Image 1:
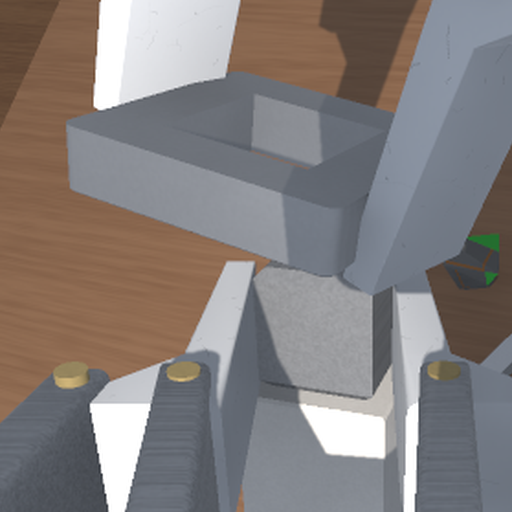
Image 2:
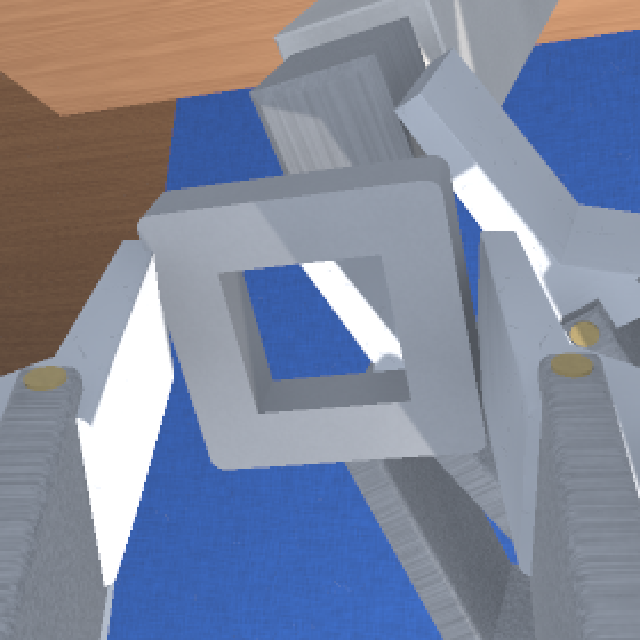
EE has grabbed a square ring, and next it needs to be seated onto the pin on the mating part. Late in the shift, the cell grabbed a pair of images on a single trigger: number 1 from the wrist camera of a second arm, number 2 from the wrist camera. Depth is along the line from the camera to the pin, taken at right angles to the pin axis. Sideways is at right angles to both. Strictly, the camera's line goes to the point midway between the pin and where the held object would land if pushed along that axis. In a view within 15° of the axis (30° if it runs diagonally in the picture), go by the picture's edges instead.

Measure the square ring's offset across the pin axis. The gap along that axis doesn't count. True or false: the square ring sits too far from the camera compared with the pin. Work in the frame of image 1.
False
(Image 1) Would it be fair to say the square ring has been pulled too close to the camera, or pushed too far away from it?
pulled
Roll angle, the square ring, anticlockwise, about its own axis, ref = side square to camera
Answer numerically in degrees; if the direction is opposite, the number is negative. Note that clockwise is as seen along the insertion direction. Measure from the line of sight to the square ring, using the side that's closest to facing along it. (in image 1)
-30
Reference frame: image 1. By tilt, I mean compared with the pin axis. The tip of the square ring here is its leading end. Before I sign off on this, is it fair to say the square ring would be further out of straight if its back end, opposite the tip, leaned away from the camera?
No
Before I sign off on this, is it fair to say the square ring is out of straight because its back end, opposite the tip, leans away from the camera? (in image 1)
No
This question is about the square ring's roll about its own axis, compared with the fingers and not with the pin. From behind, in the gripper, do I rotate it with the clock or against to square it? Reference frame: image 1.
with
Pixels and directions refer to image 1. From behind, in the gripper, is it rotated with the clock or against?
against
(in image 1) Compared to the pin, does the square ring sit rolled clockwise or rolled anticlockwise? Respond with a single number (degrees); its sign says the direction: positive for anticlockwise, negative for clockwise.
-10
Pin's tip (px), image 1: (331, 253)
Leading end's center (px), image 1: (274, 189)
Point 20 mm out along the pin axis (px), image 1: (329, 143)
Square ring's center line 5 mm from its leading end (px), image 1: (276, 157)
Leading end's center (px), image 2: (328, 307)
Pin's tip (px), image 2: (332, 144)
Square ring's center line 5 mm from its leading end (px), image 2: (322, 323)
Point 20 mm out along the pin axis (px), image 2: (289, 196)
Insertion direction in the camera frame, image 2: [0.28, -0.51, 0.81]
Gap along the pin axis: 18 mm
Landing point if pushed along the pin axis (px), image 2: (362, 254)
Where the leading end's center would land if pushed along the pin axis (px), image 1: (279, 294)
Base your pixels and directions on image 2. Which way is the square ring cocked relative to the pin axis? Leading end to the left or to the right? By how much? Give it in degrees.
5 deg left
